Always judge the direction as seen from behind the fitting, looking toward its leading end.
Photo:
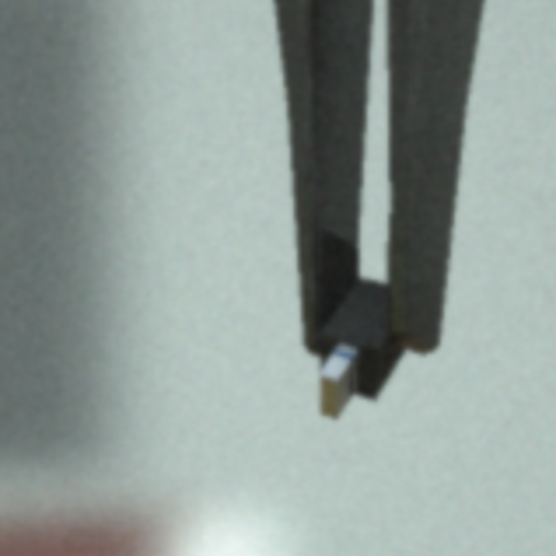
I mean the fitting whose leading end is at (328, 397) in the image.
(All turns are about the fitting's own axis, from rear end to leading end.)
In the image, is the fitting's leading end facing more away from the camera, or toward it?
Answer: Toward

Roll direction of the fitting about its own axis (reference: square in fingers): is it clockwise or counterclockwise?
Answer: Counterclockwise
